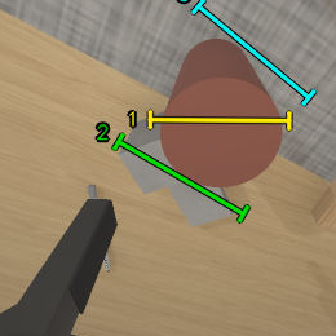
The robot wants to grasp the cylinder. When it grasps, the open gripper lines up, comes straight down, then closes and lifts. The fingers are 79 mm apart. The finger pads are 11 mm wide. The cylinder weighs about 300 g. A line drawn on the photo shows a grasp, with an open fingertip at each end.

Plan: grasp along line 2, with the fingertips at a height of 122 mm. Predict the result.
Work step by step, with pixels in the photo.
Open fingertips: (118, 141) and (243, 213)
Way in: clear.
Between the pads: nothing. They close 4 mm short of it.
Answer: The fingers miss it, and close on air.
